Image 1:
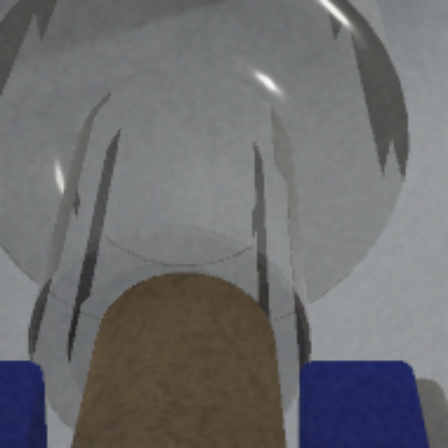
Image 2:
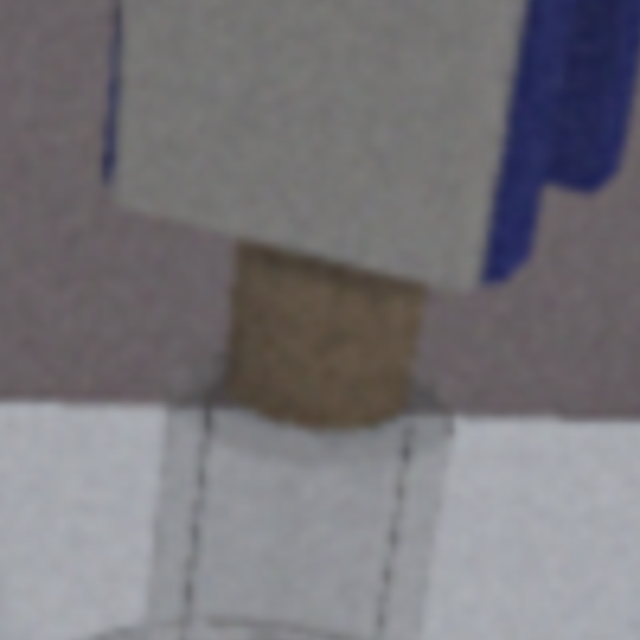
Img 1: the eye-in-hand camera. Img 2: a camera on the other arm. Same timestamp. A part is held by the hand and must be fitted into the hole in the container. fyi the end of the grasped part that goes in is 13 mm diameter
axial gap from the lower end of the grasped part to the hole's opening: 0.2 mm
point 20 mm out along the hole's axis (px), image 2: [350, 112]
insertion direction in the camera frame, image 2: [-0.10, 0.87, 0.49]
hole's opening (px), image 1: [169, 351]
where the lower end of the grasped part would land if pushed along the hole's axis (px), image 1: [185, 348]
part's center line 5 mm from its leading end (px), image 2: [324, 324]
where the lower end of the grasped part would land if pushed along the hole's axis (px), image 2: [314, 395]
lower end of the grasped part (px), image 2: [315, 393]

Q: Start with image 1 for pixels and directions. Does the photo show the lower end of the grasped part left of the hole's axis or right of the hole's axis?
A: right

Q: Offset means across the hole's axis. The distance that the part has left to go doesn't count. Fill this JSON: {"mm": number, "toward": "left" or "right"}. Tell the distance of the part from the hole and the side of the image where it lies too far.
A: {"mm": 1.1, "toward": "right"}
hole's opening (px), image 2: [311, 401]
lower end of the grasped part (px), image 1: [185, 350]
